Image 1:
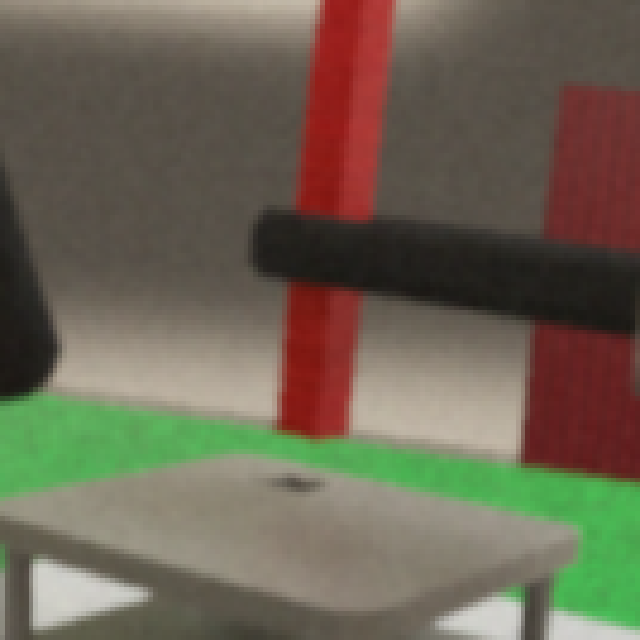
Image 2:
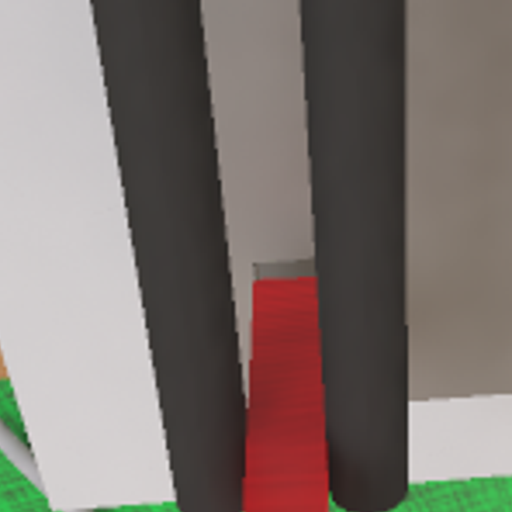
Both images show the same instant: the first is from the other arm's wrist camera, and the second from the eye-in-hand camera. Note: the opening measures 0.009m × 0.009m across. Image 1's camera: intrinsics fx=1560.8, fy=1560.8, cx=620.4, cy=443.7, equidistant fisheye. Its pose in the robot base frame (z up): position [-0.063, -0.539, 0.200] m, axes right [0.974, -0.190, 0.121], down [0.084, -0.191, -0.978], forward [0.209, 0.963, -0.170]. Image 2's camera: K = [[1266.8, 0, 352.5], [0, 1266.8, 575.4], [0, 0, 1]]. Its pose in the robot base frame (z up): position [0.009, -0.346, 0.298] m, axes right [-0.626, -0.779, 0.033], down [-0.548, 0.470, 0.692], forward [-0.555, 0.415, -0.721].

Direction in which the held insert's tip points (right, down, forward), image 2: [-0.03, -0.69, 0.72]
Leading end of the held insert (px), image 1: [312, 434]
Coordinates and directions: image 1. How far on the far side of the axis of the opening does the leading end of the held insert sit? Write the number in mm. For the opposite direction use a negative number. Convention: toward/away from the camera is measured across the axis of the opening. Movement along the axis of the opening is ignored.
-1.7
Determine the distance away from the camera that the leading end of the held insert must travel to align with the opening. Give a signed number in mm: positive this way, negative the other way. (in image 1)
1.7
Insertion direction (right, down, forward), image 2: [-0.03, -0.69, 0.72]
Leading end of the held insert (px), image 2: [289, 306]
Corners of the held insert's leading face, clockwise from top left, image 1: [274, 432], [307, 427], [349, 436], [317, 442]
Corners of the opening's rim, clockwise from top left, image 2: [254, 264], [320, 259], [326, 316], [262, 321]
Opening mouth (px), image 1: [294, 482]
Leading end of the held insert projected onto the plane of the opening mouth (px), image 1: [307, 486]
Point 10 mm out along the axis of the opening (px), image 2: [291, 330]
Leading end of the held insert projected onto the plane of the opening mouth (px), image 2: [289, 272]
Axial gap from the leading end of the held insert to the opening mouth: 8.6 mm
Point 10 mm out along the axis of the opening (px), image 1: [299, 423]
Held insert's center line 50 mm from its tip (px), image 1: [342, 128]
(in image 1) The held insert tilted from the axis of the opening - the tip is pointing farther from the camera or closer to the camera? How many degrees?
0 deg
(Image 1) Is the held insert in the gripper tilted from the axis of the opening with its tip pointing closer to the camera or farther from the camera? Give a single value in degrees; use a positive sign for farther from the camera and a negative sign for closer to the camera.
0
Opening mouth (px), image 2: [291, 290]
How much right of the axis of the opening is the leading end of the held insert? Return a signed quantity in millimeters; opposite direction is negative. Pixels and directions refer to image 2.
-0.2
